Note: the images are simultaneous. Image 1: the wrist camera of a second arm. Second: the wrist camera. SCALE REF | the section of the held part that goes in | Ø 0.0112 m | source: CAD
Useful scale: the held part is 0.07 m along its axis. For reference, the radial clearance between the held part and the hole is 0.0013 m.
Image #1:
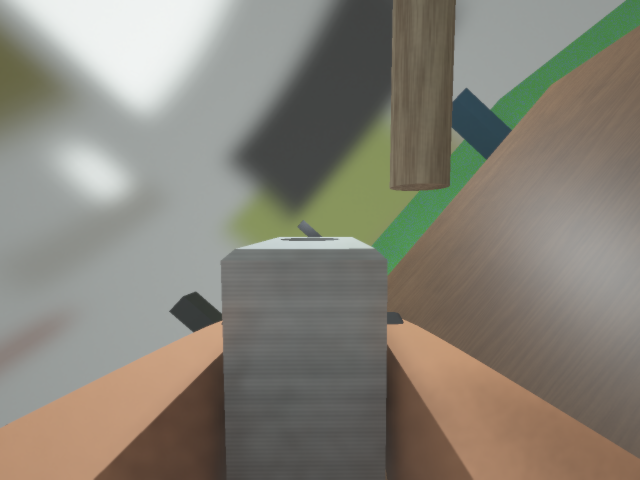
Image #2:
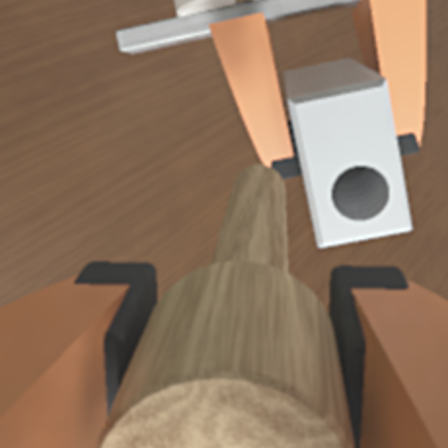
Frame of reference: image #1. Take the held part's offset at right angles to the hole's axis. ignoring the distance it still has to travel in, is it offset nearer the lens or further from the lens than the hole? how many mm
nearer the lens, 7 mm
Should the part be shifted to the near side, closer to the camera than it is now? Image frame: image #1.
No
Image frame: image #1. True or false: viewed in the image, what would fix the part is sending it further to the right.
False
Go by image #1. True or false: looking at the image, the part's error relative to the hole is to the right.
True
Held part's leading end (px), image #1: [418, 187]
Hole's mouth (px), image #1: [310, 239]
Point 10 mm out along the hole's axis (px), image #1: [309, 196]
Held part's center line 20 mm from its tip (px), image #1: [421, 82]
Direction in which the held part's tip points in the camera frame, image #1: [0.00, 1.00, 0.07]
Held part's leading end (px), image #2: [258, 189]
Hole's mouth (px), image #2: [360, 193]
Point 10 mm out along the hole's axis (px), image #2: [368, 209]
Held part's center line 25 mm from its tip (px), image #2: [252, 239]
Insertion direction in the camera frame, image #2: [0.01, -0.19, 0.98]
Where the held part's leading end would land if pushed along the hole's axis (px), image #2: [260, 174]
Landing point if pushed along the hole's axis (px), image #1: [417, 241]
